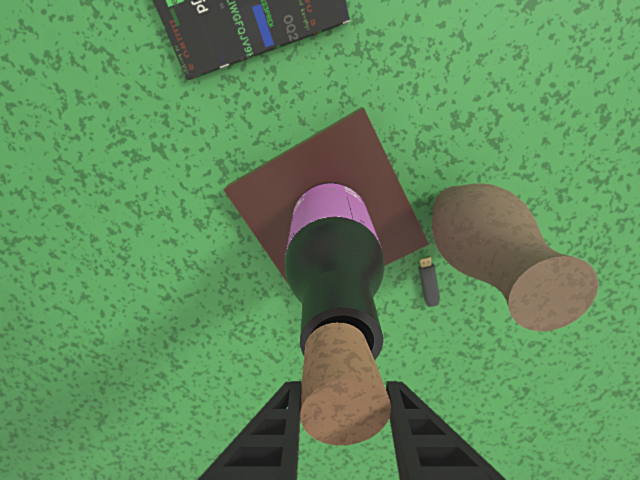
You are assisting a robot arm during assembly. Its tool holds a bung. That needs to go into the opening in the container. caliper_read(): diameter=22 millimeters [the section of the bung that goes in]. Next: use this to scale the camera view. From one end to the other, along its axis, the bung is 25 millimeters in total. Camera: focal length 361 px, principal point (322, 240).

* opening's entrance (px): (341, 342)
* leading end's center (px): (335, 348)
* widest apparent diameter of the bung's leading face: 62 px
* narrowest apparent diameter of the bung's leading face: 49 px
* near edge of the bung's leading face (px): (333, 323)
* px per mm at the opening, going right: 2.9
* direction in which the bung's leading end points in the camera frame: [-0.07, -0.40, 0.91]
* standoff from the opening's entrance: 8.5 mm
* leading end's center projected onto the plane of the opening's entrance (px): (334, 331)

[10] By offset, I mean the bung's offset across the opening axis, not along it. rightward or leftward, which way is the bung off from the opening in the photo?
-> leftward

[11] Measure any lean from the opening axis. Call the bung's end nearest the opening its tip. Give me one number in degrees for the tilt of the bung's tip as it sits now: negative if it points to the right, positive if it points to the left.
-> +3°

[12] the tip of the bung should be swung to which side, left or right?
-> right

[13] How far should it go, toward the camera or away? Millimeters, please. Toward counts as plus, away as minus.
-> -4.9 mm

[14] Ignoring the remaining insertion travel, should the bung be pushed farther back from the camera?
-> Yes.
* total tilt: 3°
